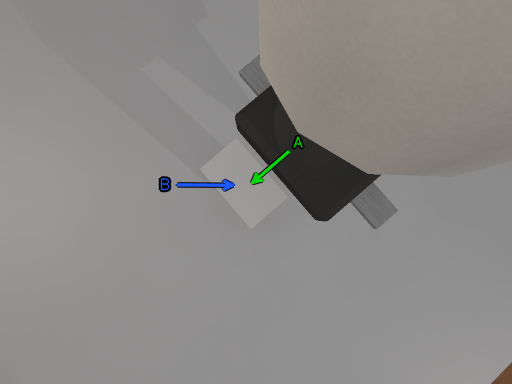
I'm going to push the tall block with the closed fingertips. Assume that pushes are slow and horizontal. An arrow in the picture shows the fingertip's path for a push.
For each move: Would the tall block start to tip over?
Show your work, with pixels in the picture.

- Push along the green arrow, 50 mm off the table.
Center of mass: [246, 189]
Path: [288, 151] to [252, 182]
The push is 50 mm up, and the edge of the base is 12 mm past the center of mass.
Tipping takes table friction over about 0.2, and most tables have more.
Answer: Yes
